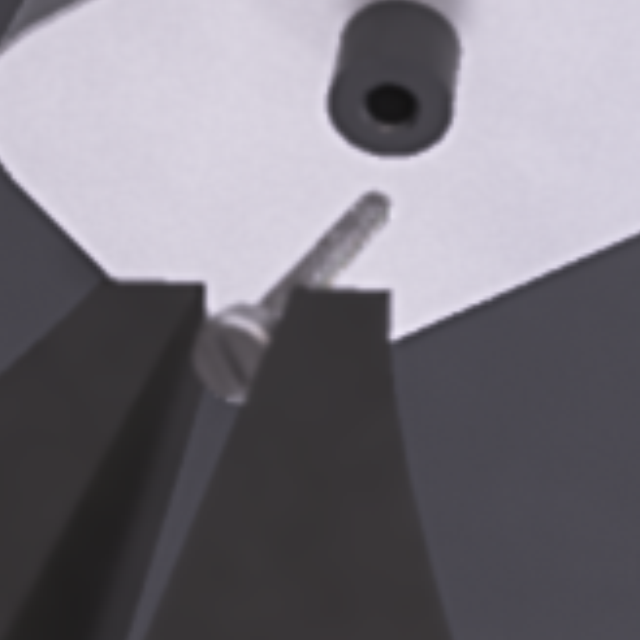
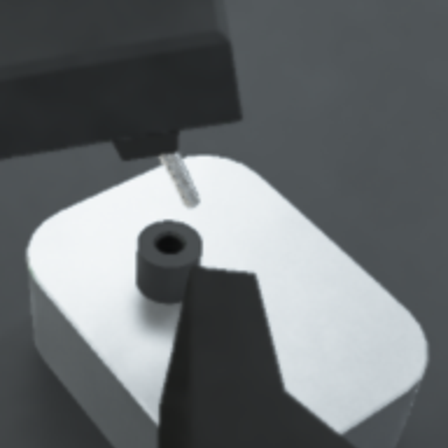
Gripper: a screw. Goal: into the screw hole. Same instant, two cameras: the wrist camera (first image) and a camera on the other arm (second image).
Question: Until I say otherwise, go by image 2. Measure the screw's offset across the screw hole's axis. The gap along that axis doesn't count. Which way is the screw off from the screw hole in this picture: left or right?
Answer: right
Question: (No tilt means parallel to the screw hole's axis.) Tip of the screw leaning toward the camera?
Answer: No
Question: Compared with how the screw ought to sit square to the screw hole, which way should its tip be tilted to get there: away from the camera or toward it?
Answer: Toward it
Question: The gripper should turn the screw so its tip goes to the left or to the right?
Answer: So the tip goes to the left.
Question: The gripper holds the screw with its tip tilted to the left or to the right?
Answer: The tip is tilted to the right.
